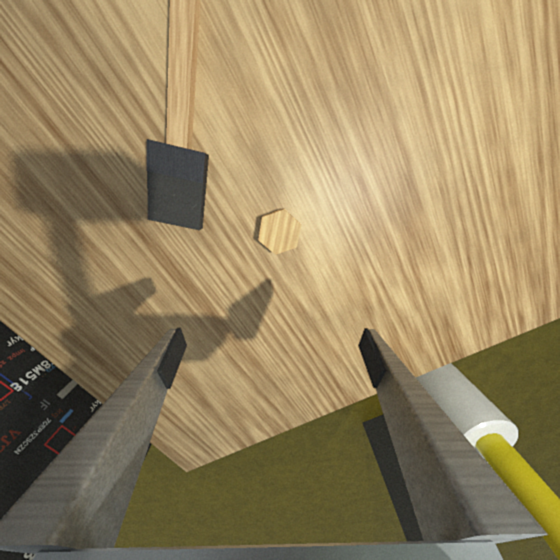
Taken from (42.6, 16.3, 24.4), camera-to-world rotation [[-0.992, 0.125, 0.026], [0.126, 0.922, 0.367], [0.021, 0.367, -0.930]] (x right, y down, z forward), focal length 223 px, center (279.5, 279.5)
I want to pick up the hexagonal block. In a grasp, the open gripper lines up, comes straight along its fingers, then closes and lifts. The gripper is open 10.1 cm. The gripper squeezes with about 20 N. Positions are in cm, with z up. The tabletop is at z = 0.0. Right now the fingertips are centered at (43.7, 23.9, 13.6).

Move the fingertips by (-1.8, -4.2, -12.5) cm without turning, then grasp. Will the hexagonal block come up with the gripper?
Yes

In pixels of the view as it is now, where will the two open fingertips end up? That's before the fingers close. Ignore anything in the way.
(236, 226) and (335, 227)

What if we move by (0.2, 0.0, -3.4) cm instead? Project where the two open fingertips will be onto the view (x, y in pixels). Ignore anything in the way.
(199, 307) and (340, 308)

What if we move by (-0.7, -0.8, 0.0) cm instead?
(192, 323) and (373, 323)

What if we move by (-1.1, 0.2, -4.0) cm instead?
(220, 304) and (356, 305)

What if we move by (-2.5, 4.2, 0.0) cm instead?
(241, 386) and (399, 386)

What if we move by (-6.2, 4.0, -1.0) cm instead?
(297, 366) and (446, 365)

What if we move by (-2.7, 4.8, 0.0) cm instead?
(246, 393) and (401, 392)

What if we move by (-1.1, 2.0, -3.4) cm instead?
(223, 329) and (358, 329)

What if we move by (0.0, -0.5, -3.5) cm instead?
(201, 300) and (343, 301)
